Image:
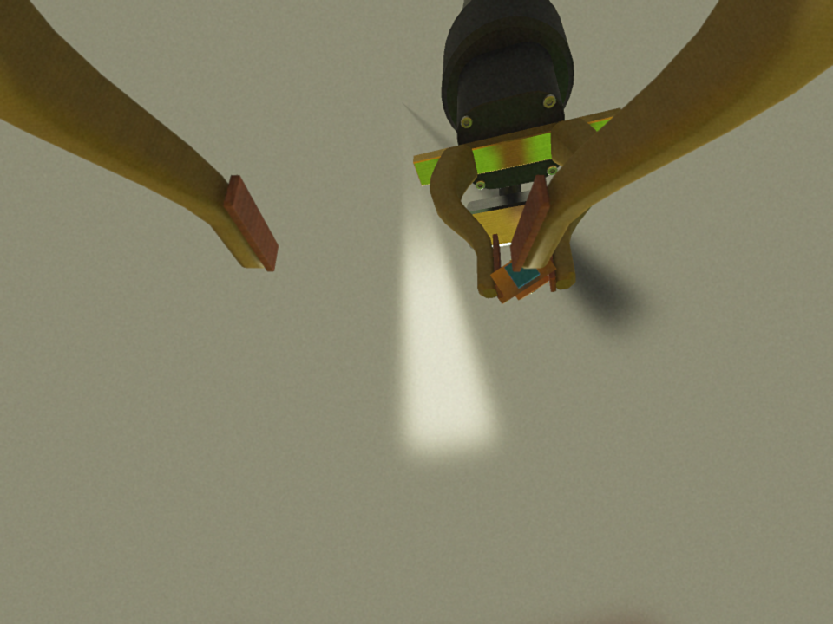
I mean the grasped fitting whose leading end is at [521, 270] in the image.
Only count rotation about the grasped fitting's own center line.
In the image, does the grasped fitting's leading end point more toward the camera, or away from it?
toward
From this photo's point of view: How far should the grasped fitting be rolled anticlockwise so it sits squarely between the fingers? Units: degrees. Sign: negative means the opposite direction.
-27
